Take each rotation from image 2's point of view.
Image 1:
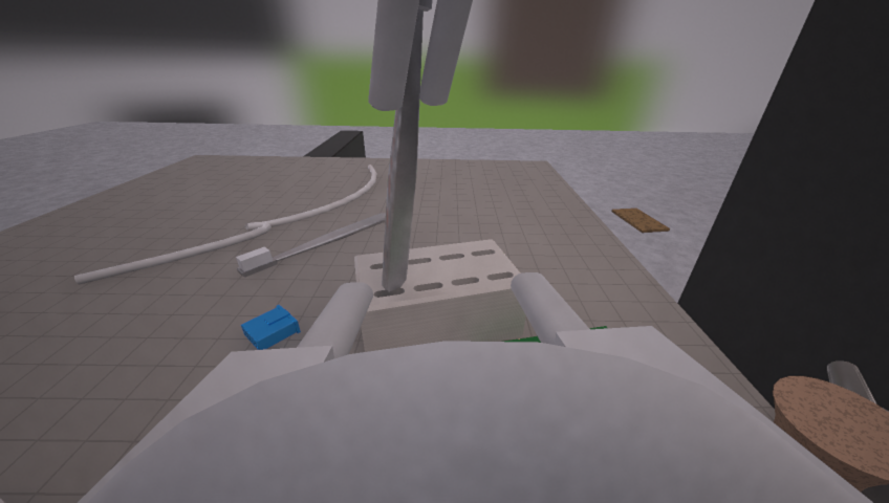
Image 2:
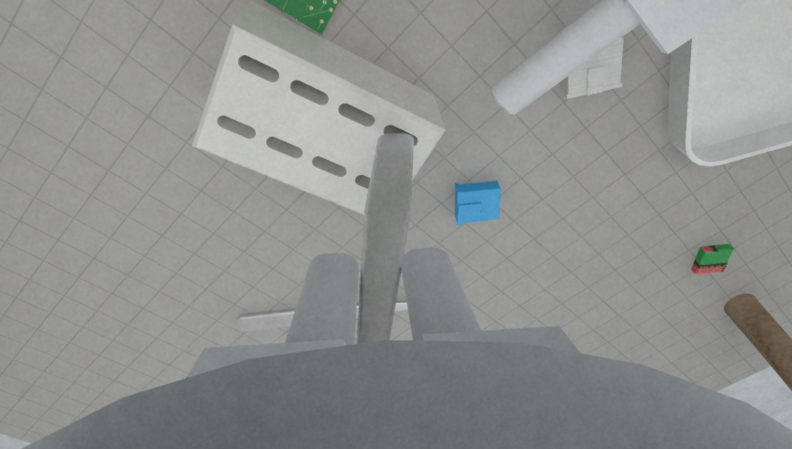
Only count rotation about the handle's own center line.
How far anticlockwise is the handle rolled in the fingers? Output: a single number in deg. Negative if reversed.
-0.2
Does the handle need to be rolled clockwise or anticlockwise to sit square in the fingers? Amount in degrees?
anticlockwise, 0.2°
